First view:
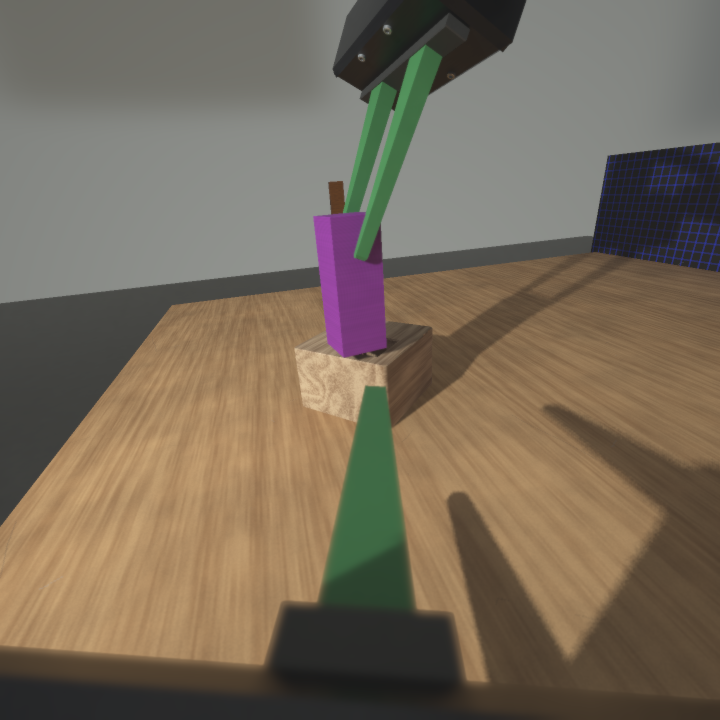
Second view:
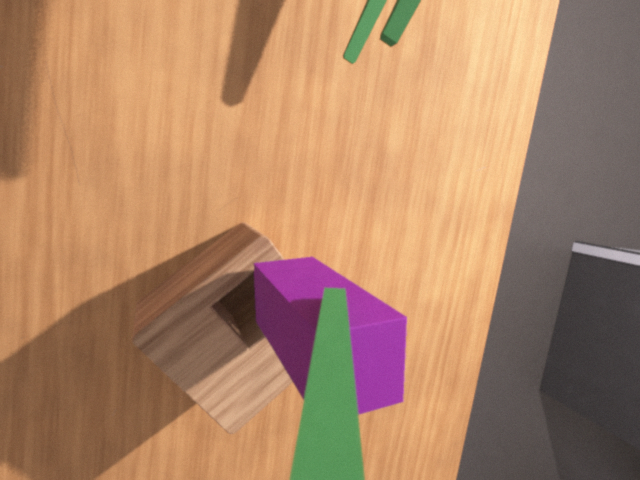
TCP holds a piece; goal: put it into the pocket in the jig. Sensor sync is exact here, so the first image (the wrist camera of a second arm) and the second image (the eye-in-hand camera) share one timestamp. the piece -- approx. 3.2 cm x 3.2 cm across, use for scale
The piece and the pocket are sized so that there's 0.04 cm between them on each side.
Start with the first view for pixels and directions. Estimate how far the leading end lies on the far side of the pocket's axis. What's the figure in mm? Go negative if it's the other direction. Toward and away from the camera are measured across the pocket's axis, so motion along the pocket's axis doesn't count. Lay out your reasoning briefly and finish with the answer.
The first view: leading end at [356, 345], pocket at [368, 344]
The second view: leading end at [284, 288], pocket at [255, 308]
Let g be the gap along the axis, d the offset away from the first view's camera, and s the offset to the right in the first view
s ≈ -9.3 mm
In the first view it looks -0.2 mm out along the axis: 0.93 g + 0.38 d + 0.01 s = -0.2
In the second view it looks 18.2 mm across the axis (right is positive): -0.78 d - 0.62 s = 18.2
Solving: g = 6.4 mm, d = -15.9 mm
Answer: -15.9

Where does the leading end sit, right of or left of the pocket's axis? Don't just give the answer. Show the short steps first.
Leading end at [356, 345], pocket at [368, 344]
Gap along the axis ≈ 6.4 mm
Pushed straight in, it lands at [356, 353]
Its miss has a component of 12.6 px left
Scale that way ≈ 1.36 px/mm
Offset = 12.6 / 1.36 = 9.3 mm
Answer: Left

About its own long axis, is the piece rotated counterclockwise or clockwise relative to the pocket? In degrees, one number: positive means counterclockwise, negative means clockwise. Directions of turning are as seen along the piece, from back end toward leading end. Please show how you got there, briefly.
Across its leading end, its midline runs from [335, 350] to [376, 341]
Matched to the pocket, that would run from [343, 353] to [367, 338]
So it's rolled about 34° clockwise
Answer: -34

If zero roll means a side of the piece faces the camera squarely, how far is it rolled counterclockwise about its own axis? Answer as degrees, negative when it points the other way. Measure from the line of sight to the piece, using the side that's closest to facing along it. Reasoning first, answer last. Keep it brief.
Across its leading end, its midline runs from [335, 350] to [376, 341]
Square to the camera, that would run from [333, 347] to [378, 344]
So it's rolled about 22° counterclockwise
Answer: 22

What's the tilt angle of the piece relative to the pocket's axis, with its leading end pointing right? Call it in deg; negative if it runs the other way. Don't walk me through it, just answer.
0
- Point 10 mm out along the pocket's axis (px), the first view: [368, 332]
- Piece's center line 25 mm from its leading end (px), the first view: [353, 311]
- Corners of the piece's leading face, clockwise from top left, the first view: [327, 343], [367, 334], [386, 348], [343, 358]
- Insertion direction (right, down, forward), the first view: [0.07, 0.91, 0.41]
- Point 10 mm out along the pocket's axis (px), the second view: [259, 315]
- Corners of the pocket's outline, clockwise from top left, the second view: [211, 306], [261, 266], [295, 309], [249, 349]
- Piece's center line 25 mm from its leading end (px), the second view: [300, 304]
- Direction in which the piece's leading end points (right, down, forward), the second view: [-0.38, -0.19, 0.90]
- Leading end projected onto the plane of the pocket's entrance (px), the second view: [281, 285]
